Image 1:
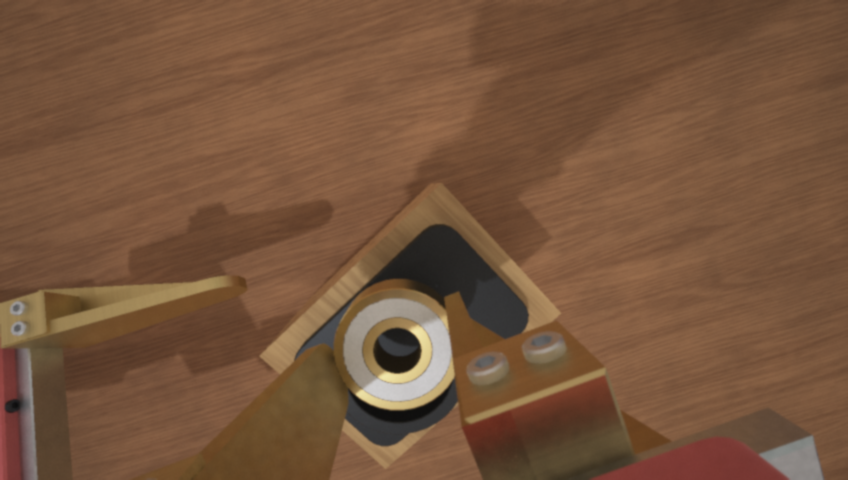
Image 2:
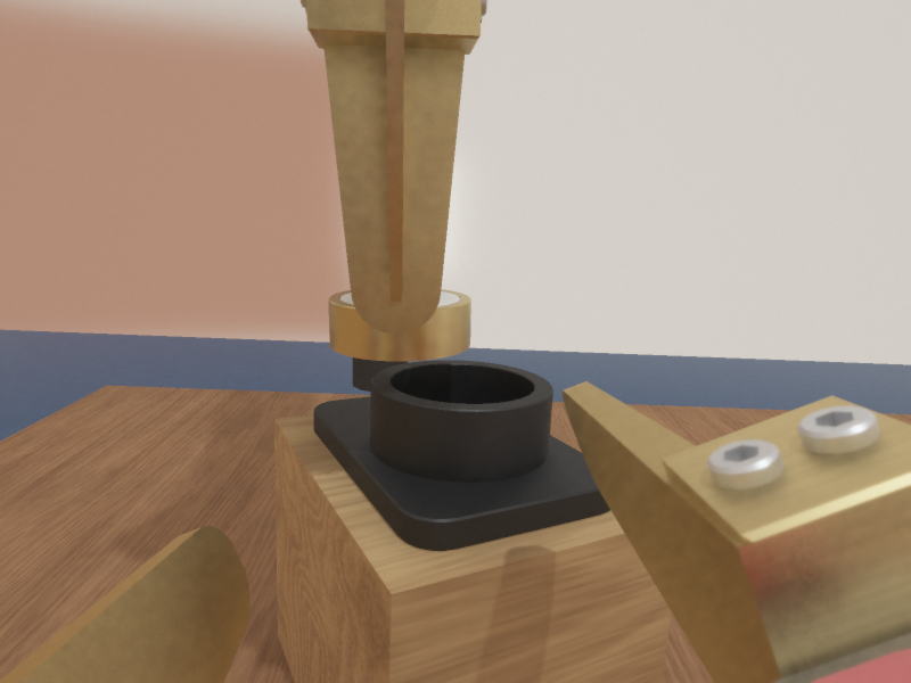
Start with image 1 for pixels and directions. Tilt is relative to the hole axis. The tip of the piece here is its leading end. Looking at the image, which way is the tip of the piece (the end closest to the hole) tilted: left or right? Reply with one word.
right
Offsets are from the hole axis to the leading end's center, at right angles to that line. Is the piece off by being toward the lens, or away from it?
Toward the lens, 20.0 mm.
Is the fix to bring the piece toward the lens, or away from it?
Away from the lens, 20.0 mm.
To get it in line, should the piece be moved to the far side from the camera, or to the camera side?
To the far side from the camera, 20.0 mm.
